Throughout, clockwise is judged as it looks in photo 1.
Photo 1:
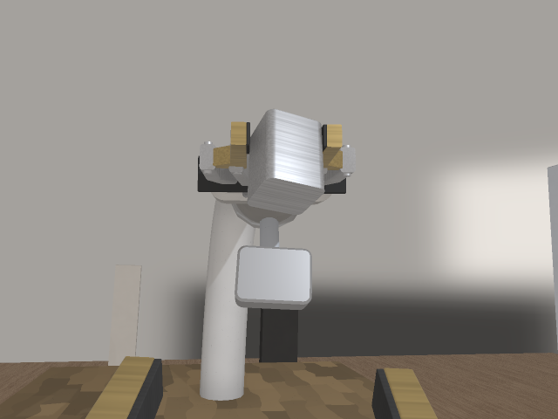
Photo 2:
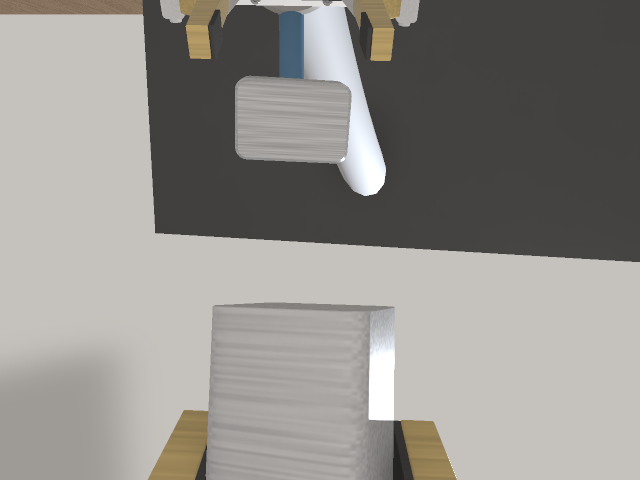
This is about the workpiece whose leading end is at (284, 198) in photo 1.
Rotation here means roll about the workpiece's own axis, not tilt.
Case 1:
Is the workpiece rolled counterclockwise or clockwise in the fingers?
Clockwise
